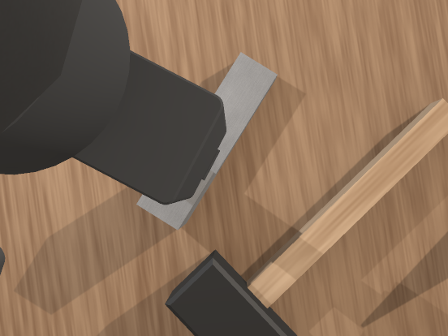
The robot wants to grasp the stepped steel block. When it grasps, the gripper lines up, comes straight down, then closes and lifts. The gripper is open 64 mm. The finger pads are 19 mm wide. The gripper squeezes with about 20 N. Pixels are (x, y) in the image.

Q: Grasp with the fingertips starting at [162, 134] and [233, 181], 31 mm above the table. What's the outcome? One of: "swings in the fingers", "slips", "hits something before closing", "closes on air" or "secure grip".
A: secure grip
